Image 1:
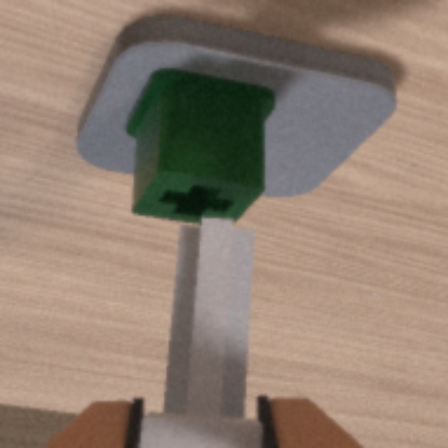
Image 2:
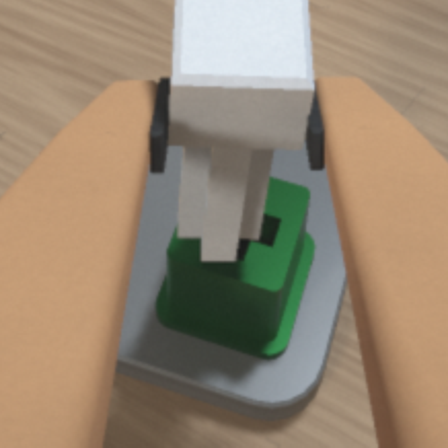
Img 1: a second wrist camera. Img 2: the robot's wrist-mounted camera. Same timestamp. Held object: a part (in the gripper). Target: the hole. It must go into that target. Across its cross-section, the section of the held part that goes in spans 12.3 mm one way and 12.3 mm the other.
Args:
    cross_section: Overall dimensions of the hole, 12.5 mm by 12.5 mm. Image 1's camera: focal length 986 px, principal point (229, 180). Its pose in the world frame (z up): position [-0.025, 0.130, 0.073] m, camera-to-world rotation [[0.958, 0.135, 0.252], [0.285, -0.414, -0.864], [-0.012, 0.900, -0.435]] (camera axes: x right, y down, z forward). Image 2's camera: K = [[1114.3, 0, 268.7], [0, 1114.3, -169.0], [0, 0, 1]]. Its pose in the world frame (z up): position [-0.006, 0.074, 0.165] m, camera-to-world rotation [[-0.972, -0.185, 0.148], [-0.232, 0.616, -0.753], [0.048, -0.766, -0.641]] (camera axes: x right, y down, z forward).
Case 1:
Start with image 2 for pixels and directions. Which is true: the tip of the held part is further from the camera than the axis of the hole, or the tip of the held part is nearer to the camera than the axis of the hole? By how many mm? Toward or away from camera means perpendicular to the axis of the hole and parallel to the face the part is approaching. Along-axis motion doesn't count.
5.1 mm nearer
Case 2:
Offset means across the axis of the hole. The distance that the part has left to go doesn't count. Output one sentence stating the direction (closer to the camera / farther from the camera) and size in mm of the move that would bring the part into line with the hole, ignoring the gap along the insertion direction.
Move it 5.1 mm farther from the camera.
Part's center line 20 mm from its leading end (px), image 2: (227, 147)
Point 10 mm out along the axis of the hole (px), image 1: (195, 255)
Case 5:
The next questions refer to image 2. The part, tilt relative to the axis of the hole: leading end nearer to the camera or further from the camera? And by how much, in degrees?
0.6° further
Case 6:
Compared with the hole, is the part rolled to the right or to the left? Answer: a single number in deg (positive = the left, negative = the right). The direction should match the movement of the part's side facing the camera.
-18.5
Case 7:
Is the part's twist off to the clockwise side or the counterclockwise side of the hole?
counterclockwise
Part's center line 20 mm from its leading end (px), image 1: (208, 350)
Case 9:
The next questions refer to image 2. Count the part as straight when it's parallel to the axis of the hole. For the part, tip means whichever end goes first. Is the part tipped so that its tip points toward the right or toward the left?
Its tip points toward the left.
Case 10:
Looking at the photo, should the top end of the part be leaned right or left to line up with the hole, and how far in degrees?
Left, 2.8°
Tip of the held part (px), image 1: (217, 233)
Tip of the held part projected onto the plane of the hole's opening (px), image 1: (217, 189)
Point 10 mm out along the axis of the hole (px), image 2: (242, 186)
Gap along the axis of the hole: 8.1 mm
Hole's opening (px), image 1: (196, 201)
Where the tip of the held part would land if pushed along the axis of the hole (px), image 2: (217, 250)
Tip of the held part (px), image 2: (218, 222)
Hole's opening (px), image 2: (240, 221)
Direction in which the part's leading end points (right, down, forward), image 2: [-0.10, 0.76, 0.65]
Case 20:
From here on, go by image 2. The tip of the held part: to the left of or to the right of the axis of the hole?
Left
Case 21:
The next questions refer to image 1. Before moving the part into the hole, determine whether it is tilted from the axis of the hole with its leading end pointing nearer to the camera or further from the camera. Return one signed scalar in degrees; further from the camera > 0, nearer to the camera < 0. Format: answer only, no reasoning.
0.7
